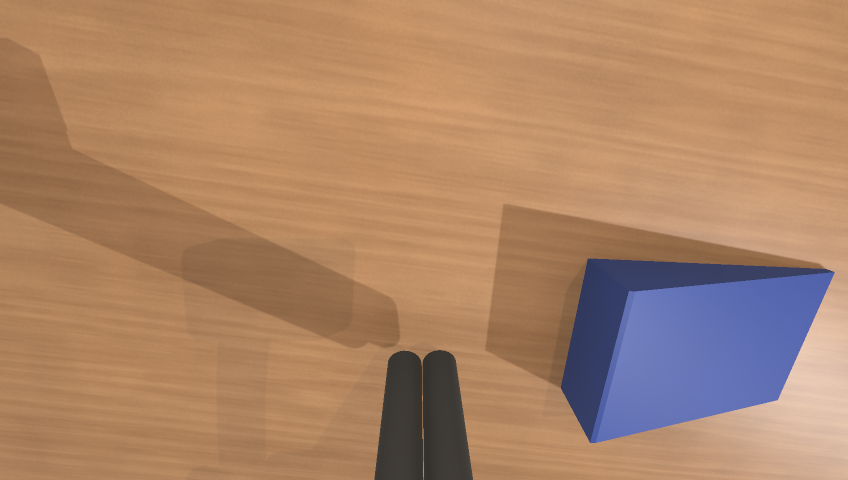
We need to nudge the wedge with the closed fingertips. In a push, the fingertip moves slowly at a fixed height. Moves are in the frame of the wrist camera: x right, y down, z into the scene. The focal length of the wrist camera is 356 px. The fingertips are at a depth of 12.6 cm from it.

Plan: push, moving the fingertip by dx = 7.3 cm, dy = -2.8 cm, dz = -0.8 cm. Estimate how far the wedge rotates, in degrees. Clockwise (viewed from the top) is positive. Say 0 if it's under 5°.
18

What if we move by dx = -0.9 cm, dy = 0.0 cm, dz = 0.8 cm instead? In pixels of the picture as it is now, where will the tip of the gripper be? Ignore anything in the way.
(399, 366)
